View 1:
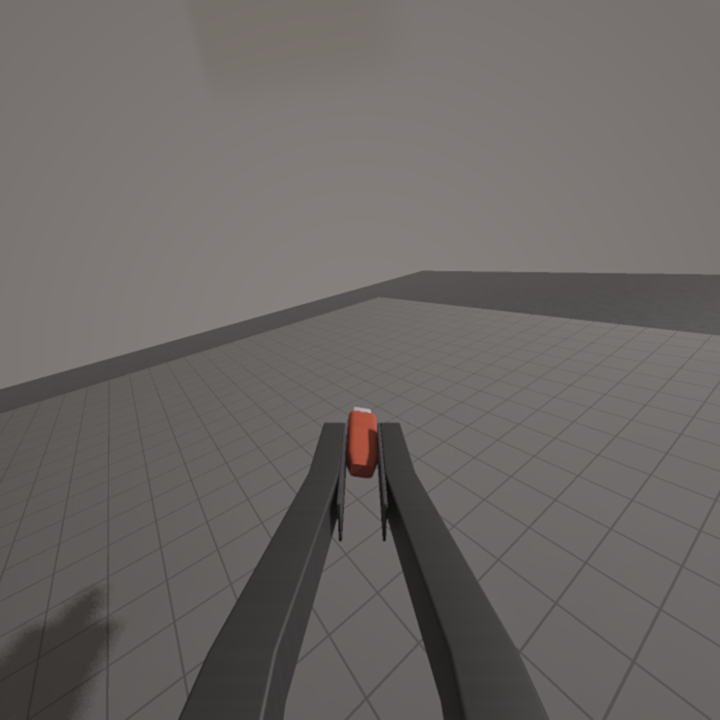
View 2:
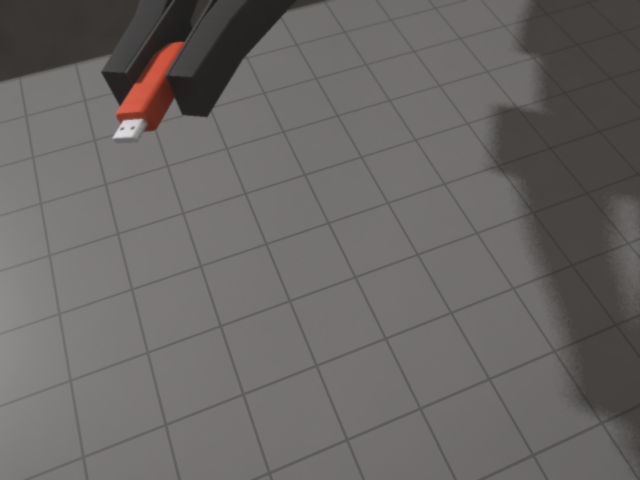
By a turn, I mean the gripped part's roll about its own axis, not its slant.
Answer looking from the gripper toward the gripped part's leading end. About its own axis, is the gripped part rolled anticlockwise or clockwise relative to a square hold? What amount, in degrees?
clockwise, 11°
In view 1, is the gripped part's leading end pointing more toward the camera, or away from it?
away
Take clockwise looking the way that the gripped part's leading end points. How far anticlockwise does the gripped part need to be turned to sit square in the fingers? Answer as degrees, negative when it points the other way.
11
